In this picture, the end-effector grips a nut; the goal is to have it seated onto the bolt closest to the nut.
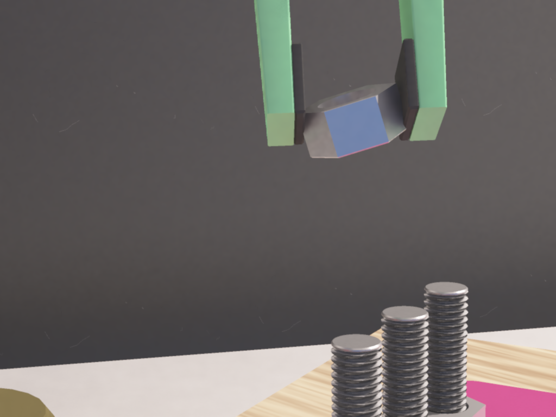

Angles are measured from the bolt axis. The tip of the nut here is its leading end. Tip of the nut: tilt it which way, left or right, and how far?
16.1° to the left
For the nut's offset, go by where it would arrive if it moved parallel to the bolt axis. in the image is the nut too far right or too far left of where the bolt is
too far right
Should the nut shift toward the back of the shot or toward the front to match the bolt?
Toward the back
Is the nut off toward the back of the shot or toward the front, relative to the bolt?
Toward the front
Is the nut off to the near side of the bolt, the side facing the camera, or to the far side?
near
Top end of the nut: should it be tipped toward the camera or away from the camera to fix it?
away
